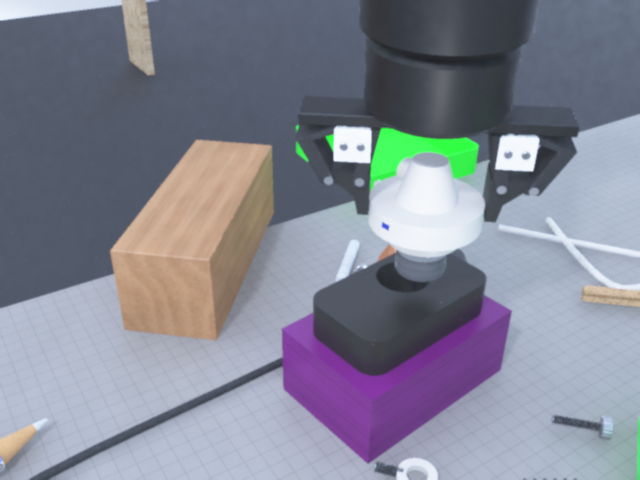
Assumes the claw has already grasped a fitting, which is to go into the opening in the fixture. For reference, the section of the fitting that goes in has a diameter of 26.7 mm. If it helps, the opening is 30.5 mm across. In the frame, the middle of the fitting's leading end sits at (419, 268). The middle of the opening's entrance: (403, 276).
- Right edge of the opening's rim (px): (430, 279)
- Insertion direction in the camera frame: [-0.01, 0.85, 0.53]
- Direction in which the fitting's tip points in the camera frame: [-0.01, 0.85, 0.53]
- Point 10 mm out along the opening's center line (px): (404, 261)
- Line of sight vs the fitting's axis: 56 deg
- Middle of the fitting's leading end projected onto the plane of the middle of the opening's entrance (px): (417, 290)

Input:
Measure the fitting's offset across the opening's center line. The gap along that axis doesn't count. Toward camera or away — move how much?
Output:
11.6 mm away from the camera.

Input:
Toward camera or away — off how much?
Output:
11.6 mm toward the camera.

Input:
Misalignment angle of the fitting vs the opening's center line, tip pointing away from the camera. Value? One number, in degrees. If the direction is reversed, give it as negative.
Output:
0

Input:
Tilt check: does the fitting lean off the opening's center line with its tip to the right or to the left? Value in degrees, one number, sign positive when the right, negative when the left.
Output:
0
